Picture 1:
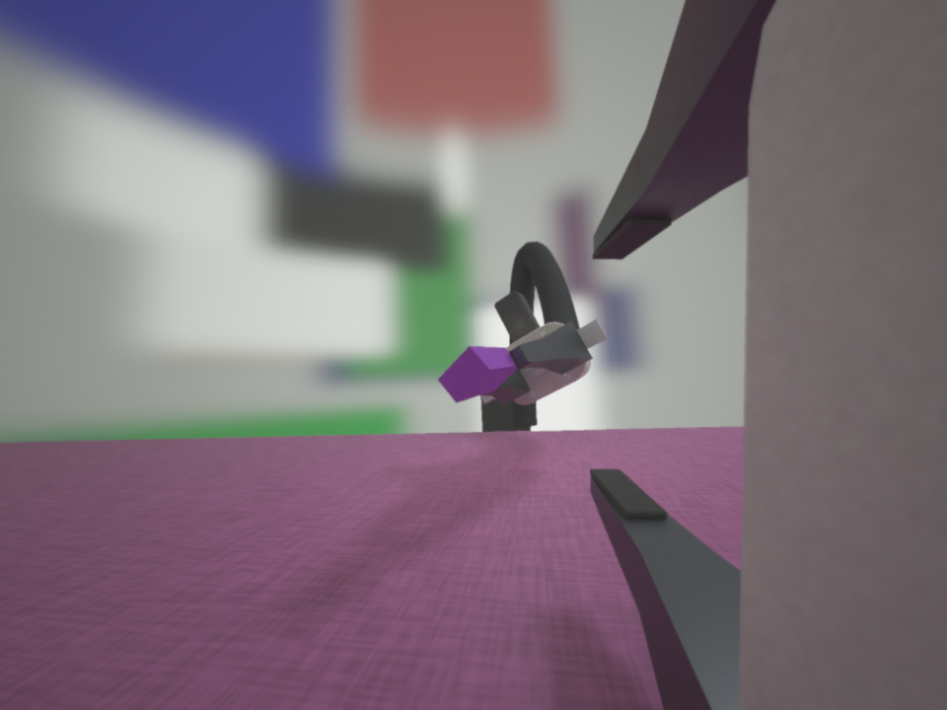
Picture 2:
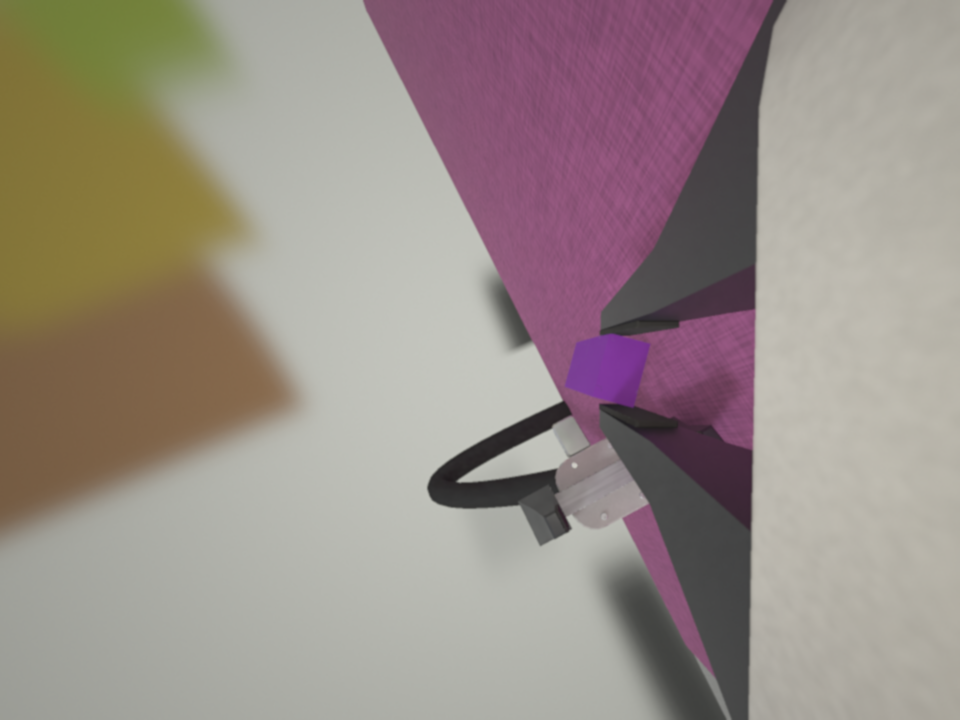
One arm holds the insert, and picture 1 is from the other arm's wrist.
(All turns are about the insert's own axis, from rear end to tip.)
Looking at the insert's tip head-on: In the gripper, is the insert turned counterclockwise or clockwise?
Counterclockwise
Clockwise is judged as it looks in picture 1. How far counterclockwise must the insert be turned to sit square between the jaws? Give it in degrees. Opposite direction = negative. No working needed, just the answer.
-14
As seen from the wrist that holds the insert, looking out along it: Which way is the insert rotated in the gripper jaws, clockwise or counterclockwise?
Clockwise
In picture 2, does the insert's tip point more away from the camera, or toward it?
Away
